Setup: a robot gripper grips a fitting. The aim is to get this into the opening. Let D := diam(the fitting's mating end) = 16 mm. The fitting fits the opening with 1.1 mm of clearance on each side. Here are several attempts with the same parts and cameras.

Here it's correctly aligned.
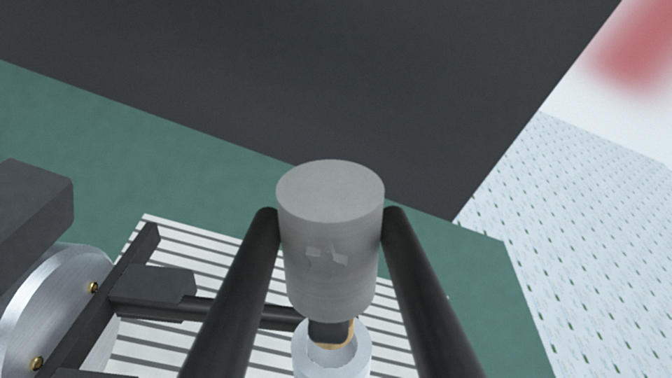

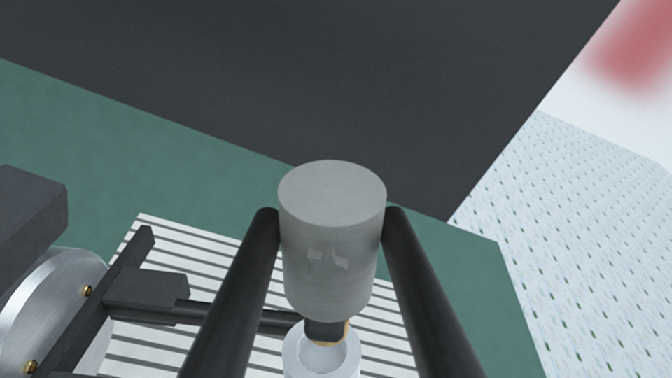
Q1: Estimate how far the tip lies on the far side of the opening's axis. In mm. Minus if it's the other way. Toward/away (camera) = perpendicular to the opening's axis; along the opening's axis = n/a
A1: +1.1
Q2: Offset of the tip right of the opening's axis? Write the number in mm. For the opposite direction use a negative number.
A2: +1.8
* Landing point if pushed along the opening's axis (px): [326, 346]
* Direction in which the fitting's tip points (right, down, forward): [-0.04, 0.79, 0.61]

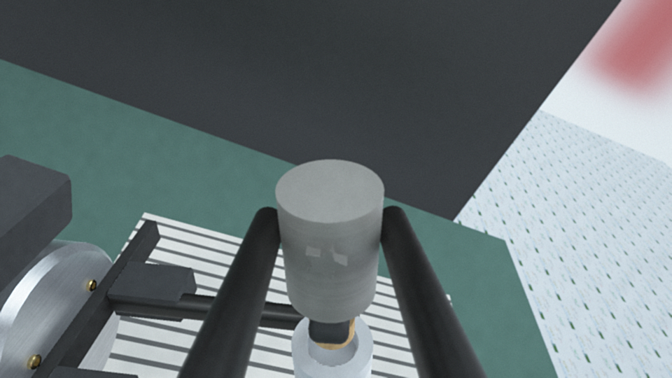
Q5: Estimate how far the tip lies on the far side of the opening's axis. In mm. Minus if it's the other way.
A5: +0.4
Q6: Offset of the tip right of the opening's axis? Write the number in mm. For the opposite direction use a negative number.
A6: 0.0
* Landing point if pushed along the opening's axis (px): [332, 340]
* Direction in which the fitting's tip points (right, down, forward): [0.01, 0.81, 0.58]
